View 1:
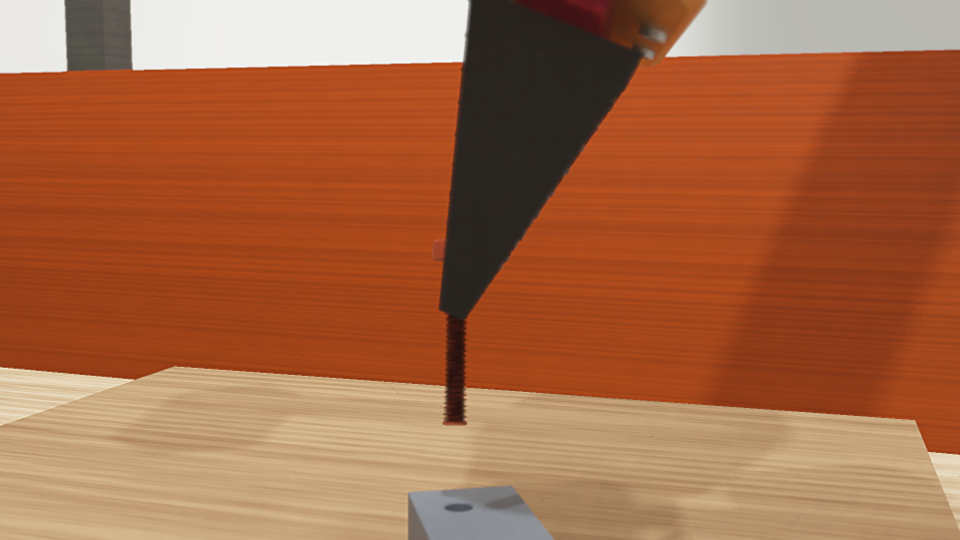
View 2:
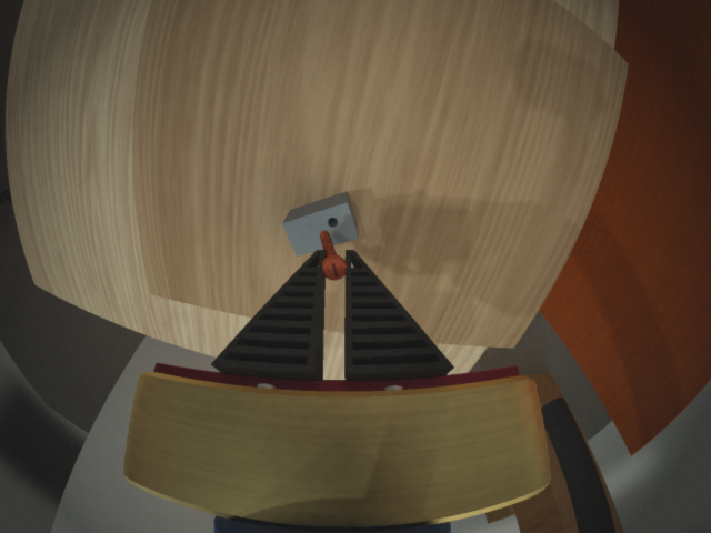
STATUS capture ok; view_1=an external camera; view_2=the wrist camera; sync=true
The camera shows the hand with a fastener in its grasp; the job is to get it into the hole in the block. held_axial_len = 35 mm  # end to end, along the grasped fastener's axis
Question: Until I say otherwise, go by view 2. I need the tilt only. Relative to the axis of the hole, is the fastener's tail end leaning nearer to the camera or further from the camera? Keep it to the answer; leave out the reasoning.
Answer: Nearer
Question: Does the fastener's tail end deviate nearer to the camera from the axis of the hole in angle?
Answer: Yes
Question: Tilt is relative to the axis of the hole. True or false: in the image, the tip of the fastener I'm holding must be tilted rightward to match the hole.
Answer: True
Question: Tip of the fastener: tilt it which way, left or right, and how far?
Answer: 11° to the right
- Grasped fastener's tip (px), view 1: (454, 424)
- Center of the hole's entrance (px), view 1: (458, 506)
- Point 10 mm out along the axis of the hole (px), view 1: (458, 456)
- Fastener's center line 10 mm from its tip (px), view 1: (455, 372)
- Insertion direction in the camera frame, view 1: [-0.01, 0.99, 0.11]
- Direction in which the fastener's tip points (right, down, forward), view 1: [-0.01, 1.00, -0.08]
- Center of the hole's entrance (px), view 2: (332, 222)
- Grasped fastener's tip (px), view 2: (324, 234)
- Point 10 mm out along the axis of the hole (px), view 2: (331, 229)
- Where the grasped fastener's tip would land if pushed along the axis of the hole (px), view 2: (326, 221)
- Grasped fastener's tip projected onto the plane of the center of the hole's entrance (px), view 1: (454, 512)
